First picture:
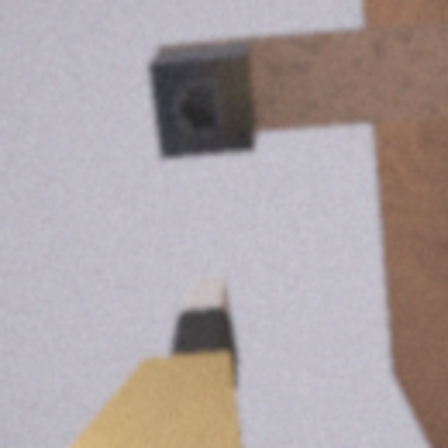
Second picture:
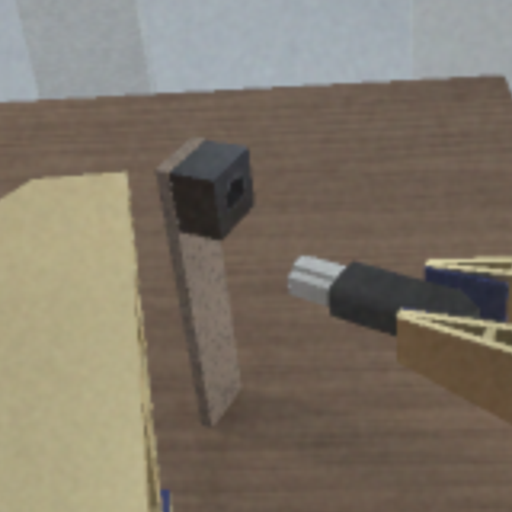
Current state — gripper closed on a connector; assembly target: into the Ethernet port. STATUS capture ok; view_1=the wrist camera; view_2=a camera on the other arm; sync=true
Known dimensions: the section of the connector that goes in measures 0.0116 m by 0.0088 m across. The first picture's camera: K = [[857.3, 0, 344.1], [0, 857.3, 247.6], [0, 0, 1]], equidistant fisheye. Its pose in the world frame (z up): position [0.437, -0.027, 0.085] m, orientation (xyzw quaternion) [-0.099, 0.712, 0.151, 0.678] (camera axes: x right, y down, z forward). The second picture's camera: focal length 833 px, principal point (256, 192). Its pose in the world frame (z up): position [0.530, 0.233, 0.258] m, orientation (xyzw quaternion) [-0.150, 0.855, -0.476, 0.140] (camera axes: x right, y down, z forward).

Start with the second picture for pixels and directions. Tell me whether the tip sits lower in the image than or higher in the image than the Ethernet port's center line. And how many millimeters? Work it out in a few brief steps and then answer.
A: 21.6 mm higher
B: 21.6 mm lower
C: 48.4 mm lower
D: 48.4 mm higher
Tip at (298, 274), Ethernet port at (235, 193)
Gap along the axis ≈ 39.5 mm
Pushed straight in, it lands at (187, 249)
Its miss has a component of 64.5 px down in the image
Scale that way ≈ 2.98 px/mm
Offset = 64.5 / 2.98 = 21.6 mm
So: B
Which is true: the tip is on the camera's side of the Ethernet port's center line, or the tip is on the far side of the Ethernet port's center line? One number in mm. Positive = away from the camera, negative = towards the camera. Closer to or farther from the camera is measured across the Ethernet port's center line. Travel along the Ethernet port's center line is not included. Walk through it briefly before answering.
The second picture: tip at (298, 274), Ethernet port at (235, 193)
The first picture: tip at (213, 298), Ethernet port at (201, 108)
Let g be the gap along the axis, d the offset away from the second picture's camera, and s the offset downward in the second picture
s ≈ 21.6 mm
In the second picture it looks 23.1 mm out along the axis: 0.89 g + 0.46 d - 0.02 s = 23.1
In the first picture it looks 38.9 mm out along the axis: 0.28 g - 0.94 d + 0.2 s = 38.9
Solving: g = 39.4 mm, d = -25.1 mm
So: -25.1
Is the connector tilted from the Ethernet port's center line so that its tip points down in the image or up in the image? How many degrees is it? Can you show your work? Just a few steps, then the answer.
Tip at (298, 274)
30 mm back along its center line: (388, 302)
If it were straight, that would be at (393, 296)
The difference has a component of 6.1 px down in the image
At about 3.54 px/mm, that's 6.1 / 3.54 = 1.7 mm
Its rear end leans asin(1.7 / 30) = 3° that way, so its tip points up in the image
So: Up, 3°
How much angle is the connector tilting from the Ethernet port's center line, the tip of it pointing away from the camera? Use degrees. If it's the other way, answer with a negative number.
6
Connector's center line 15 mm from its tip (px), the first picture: (208, 339)
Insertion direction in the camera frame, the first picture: [-0.06, -0.42, 0.91]
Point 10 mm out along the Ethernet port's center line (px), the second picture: (260, 198)
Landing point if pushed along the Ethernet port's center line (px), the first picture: (224, 228)
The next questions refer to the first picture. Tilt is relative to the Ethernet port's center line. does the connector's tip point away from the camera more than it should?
no
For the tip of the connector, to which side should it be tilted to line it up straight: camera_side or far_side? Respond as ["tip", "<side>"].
["tip", "far_side"]
